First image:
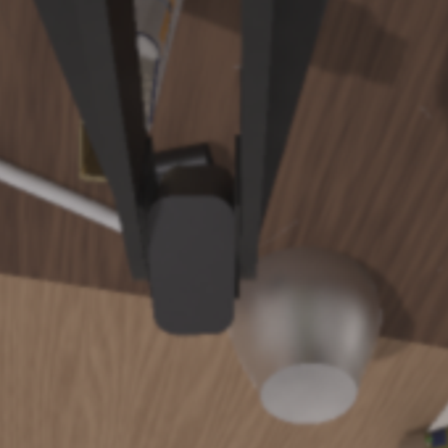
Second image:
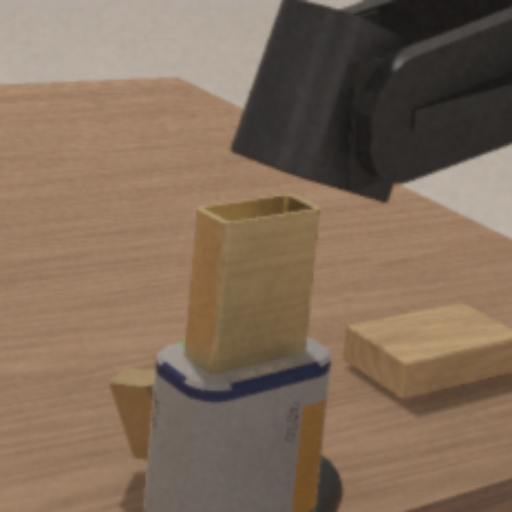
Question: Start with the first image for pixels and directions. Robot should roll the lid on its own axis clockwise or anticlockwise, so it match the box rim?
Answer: clockwise
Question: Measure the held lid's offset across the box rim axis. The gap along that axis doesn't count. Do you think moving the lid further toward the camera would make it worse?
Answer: No
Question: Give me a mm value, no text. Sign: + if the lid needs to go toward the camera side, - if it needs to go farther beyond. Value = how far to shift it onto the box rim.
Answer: 6.5
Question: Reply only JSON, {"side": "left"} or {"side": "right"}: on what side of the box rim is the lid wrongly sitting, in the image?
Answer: {"side": "right"}
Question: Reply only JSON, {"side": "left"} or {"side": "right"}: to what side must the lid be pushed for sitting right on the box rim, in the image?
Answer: {"side": "left"}
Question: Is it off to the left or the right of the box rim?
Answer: right
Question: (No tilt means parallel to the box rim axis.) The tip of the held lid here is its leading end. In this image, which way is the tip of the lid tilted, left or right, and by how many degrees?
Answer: Right, 4 degrees
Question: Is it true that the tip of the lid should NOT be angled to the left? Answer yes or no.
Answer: no
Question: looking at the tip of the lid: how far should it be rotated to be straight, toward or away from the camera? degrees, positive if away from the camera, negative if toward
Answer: -19°
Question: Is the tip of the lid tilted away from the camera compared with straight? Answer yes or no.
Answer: yes
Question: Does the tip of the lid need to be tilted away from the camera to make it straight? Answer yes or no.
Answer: no
